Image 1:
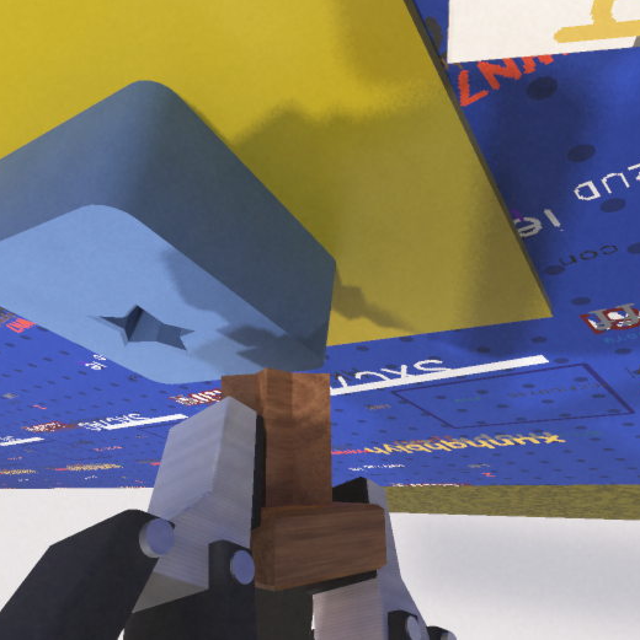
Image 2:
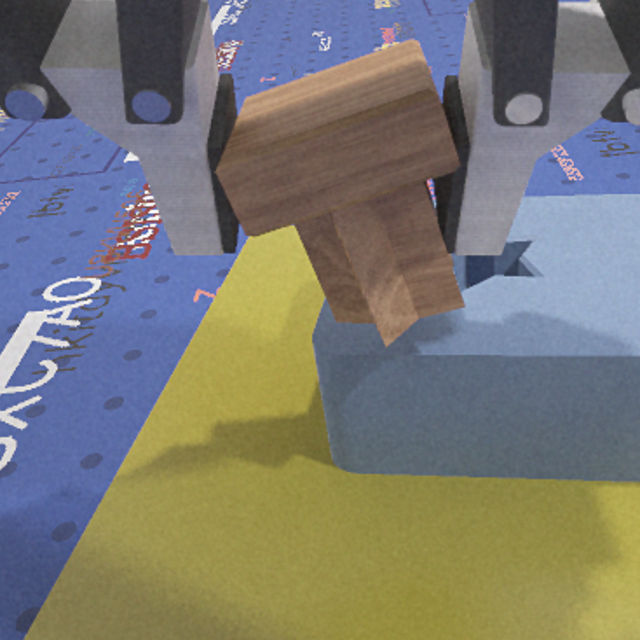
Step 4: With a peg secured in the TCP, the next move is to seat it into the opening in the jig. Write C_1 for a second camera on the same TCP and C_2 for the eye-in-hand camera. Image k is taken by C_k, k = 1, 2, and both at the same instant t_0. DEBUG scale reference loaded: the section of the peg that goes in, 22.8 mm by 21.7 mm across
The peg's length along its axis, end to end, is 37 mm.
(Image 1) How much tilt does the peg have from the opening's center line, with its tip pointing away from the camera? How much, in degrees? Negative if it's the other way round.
-9
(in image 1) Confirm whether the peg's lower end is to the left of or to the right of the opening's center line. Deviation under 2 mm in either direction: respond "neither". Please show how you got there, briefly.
Tip at (277, 377), opening at (149, 332)
Gap along the axis ≈ 9.1 mm
Pushed straight in, it lands at (283, 339)
Its miss has a component of 132.7 px to the right
Scale that way ≈ 4.4 px/mm
Offset = 132.7 / 4.4 = 30.2 mm
=> Right
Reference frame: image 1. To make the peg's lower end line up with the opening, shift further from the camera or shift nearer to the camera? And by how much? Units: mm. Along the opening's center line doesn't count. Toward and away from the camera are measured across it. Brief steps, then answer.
Image 1: tip at (277, 377), opening at (149, 332)
Image 2: tip at (404, 301), opening at (482, 255)
Let g be the gap along the axis, d the offset away from image 1's camera, and s the offset to the right in image 1
s ≈ 30.2 mm
In image 1 it looks 2.3 mm out along the axis: 0.93 g + 0.36 d - 0.04 s = 2.3
In image 2 it looks -13.3 mm across the axis (right is positive): -0.68 d - 0.74 s = -13.3
Solving: g = 8.9 mm, d = -13.3 mm
=> Further, 13.3 mm
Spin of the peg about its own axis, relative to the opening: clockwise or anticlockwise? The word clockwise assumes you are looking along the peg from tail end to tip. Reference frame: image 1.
Anticlockwise
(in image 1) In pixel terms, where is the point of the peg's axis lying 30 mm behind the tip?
(276, 527)
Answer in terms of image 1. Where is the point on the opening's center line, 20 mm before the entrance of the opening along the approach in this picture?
(125, 414)
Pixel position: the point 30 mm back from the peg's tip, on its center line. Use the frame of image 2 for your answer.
(342, 139)
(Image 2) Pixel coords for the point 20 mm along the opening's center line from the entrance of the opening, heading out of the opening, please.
(479, 165)
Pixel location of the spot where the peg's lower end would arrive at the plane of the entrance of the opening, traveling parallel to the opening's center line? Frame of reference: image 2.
(408, 345)
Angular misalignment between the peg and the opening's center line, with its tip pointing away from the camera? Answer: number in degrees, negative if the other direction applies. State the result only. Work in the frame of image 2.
-1
